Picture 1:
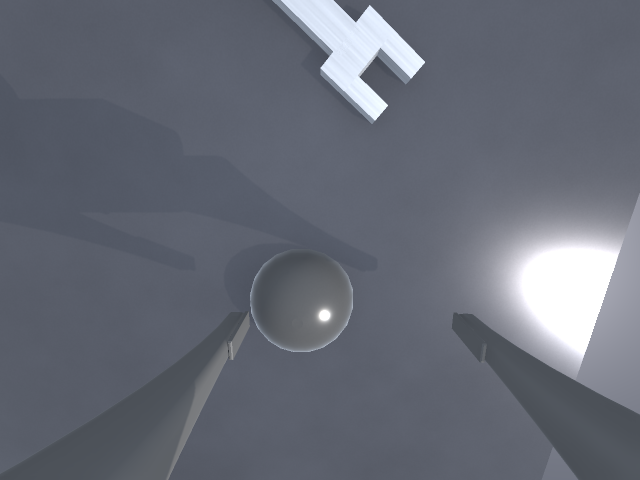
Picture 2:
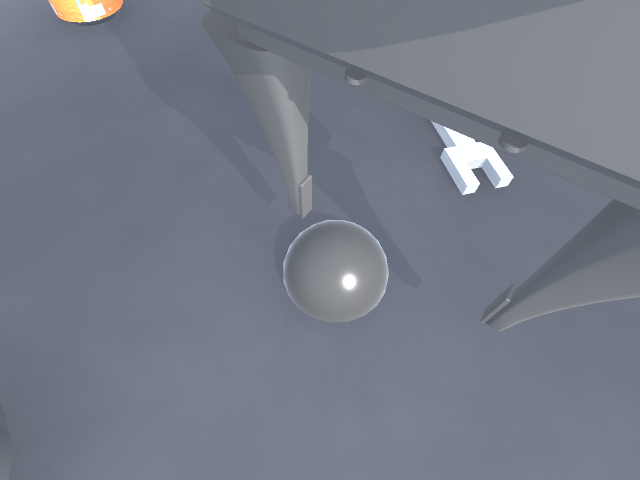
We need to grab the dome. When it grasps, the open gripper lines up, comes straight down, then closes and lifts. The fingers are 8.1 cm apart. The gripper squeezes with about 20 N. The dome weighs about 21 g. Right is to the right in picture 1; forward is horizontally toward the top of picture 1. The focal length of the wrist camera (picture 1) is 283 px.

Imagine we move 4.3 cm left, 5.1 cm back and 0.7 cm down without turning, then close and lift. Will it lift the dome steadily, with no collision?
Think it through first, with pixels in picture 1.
Open fingertips: (168, 410) and (340, 413)
Their height above the table: 2.2 cm
Way in: clear.
Between the pads: nothing. They close 3.1 cm to the side of it.
Answer: No.
